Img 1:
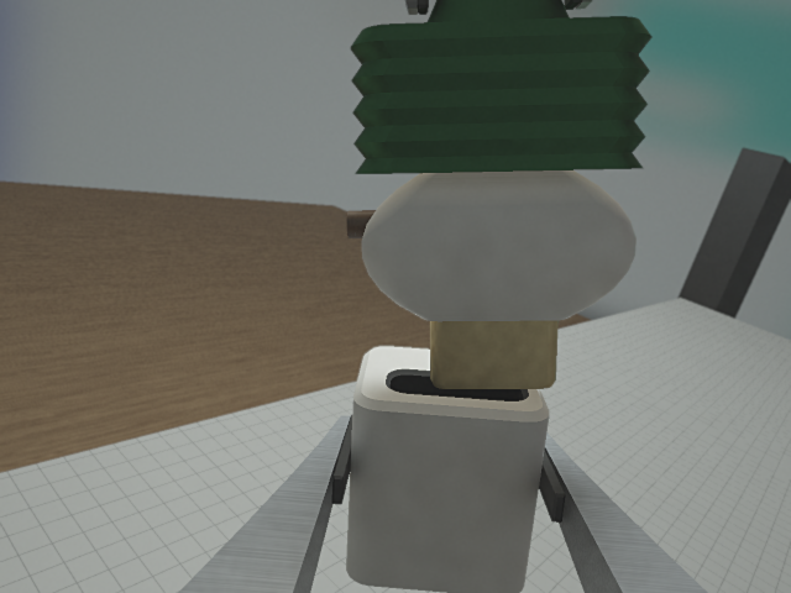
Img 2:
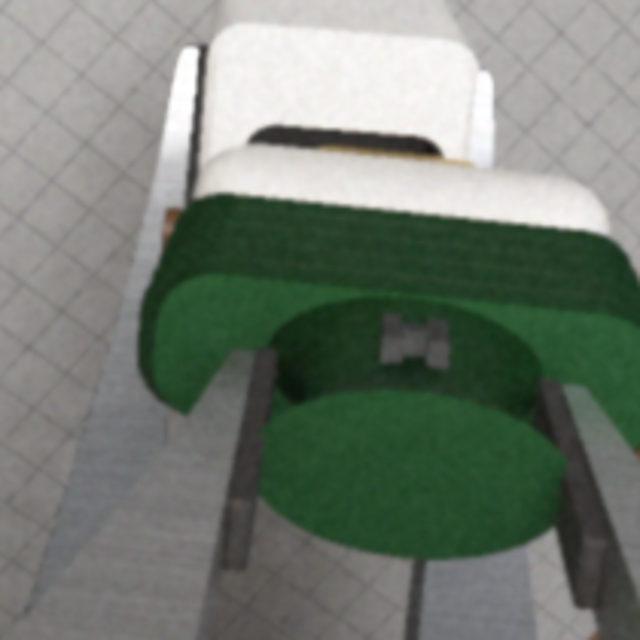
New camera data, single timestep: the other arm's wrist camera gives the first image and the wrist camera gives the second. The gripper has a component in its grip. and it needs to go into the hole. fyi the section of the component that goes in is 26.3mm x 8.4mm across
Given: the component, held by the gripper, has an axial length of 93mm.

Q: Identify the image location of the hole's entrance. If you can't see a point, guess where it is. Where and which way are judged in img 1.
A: [456, 384]

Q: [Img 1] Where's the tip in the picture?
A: [491, 382]

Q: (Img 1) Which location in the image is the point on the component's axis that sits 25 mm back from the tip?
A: [493, 266]

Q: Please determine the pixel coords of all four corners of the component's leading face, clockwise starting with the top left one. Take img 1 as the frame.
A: [433, 375], [547, 375], [555, 388], [433, 389]

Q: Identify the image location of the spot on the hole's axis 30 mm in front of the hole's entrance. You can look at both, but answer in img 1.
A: [469, 248]

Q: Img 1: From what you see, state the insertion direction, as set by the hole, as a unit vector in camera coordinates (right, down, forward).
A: [-0.06, 0.96, 0.28]

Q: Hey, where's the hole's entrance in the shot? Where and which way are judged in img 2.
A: [343, 169]

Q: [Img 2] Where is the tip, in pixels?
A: [393, 178]

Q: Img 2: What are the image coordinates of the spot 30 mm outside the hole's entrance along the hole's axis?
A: [357, 248]

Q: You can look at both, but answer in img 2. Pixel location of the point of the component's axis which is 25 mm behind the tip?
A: [396, 230]

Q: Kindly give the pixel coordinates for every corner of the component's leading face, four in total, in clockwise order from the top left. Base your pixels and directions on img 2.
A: [312, 144], [480, 161], [474, 213], [307, 195]

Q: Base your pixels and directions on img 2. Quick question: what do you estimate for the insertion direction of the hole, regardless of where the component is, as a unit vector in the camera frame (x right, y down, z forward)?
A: [-0.03, -0.26, 0.96]

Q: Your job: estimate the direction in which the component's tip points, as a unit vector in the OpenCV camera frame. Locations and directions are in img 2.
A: [0.05, -0.19, 0.98]

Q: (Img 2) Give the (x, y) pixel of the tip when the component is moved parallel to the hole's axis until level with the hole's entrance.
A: [392, 175]

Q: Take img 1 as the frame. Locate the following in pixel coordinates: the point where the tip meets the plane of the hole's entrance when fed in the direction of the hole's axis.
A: [491, 387]

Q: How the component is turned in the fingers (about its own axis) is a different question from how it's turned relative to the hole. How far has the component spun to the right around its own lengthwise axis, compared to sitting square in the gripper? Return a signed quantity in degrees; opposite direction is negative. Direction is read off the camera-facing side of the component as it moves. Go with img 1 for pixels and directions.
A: 0

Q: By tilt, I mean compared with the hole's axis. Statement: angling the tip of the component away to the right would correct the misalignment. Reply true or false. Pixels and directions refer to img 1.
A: false

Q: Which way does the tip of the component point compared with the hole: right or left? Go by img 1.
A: Right

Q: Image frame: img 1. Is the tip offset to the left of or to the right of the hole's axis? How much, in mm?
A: 7.4 mm right

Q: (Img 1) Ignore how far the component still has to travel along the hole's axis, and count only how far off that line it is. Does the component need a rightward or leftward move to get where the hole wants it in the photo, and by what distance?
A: Leftward, 7.4 mm

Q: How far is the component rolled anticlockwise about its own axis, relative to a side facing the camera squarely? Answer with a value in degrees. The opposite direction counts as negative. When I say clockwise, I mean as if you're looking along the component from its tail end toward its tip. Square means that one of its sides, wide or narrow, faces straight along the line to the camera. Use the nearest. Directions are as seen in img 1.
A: 7

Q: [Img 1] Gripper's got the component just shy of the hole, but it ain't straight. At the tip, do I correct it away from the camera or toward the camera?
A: Away

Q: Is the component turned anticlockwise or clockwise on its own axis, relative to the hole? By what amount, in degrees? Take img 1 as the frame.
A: 0 degrees

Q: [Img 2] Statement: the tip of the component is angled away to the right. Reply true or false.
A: true
